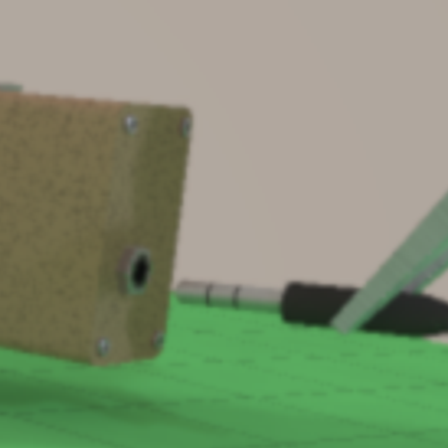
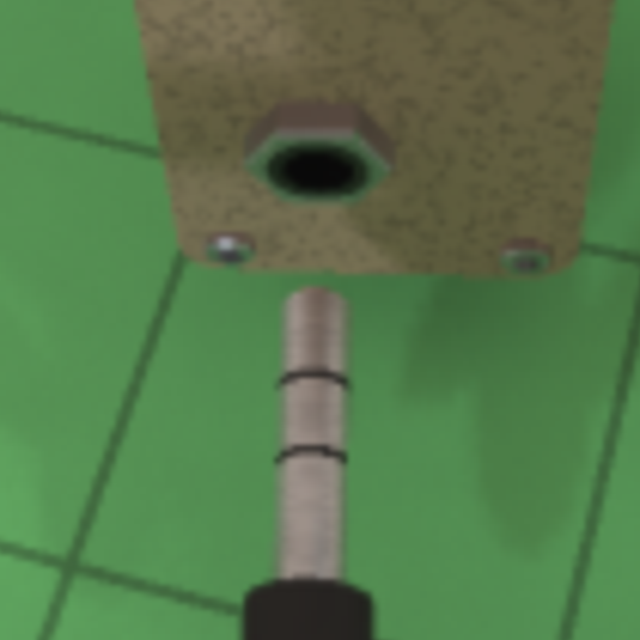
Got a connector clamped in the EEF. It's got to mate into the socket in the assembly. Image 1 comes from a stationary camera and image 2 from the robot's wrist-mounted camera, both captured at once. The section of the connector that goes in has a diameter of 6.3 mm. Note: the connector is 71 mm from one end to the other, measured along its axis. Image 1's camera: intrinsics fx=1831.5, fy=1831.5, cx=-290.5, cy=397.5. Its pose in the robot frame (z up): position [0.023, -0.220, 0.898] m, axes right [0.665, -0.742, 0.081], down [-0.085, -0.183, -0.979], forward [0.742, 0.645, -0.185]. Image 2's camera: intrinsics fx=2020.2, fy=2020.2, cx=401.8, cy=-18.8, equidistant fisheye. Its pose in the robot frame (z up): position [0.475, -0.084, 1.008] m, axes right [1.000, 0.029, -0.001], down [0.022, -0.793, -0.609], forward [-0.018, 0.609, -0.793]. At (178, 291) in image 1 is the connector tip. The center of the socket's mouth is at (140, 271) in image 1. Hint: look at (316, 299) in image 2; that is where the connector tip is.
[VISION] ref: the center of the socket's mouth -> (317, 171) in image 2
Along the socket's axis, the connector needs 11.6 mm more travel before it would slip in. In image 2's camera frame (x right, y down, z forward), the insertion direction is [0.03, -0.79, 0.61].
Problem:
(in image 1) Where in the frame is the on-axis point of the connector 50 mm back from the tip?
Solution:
(367, 310)
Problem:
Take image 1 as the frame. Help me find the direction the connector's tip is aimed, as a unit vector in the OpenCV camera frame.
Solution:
[-0.76, -0.13, 0.63]
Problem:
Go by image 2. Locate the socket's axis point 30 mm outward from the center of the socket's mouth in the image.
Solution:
(300, 467)
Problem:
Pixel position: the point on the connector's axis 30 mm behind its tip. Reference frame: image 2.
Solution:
(308, 602)
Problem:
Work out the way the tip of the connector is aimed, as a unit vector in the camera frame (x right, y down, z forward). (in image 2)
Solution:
[0.00, -0.76, 0.65]
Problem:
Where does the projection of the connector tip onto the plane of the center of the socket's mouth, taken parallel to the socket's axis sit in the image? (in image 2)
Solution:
(322, 191)
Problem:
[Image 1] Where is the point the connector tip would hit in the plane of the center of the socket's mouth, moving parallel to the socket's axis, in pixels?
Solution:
(139, 285)
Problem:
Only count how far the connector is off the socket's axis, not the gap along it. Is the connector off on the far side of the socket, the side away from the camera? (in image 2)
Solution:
Yes
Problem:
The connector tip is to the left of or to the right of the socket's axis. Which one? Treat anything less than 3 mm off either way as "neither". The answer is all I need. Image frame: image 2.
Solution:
neither
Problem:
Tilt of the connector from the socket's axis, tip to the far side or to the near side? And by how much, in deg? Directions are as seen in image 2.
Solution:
Far side, 3°
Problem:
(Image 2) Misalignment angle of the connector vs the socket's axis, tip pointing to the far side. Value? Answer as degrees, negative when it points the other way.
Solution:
+3
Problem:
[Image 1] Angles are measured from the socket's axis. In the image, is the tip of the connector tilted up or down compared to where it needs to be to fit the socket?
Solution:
down
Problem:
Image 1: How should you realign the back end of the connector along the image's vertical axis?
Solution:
Tilt it down
